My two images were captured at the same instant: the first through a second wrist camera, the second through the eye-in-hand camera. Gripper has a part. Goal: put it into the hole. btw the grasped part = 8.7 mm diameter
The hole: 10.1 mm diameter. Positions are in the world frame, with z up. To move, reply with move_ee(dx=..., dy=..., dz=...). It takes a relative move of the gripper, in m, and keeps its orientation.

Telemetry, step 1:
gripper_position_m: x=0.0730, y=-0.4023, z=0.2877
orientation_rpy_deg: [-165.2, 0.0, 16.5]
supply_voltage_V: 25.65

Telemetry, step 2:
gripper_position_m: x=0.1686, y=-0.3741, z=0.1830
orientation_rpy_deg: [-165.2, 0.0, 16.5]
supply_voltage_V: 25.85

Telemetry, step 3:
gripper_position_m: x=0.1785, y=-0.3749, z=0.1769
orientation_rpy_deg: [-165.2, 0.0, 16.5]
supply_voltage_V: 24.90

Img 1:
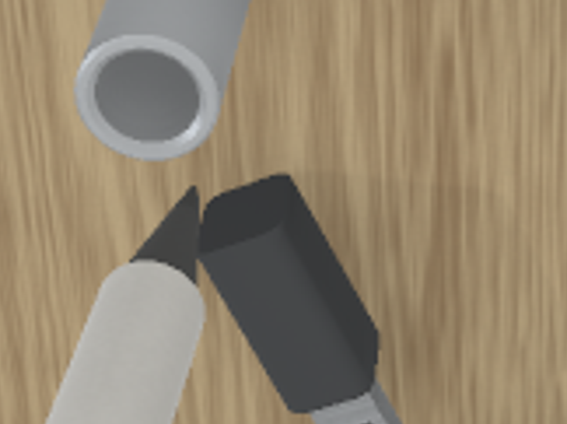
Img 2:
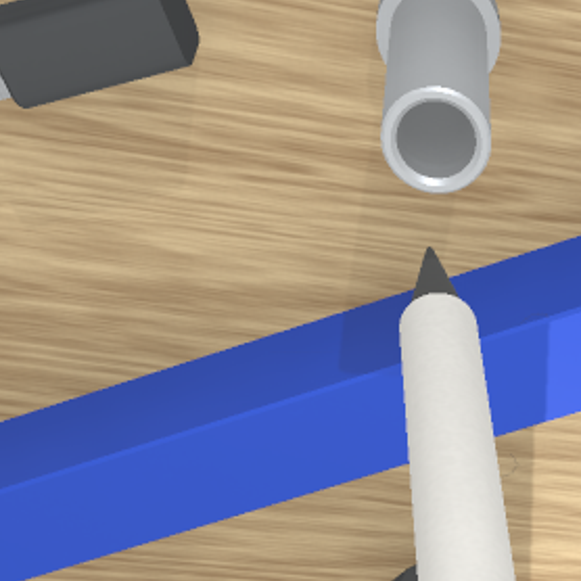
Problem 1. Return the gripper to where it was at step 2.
move_ee(dx=-0.0099, dy=0.0008, dz=0.0061)

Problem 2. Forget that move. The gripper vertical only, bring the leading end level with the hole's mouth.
move_ee(dx=0.0000, dy=0.0000, dz=-0.0151)

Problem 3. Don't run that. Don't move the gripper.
move_ee(dx=0.0000, dy=0.0000, dz=0.0000)
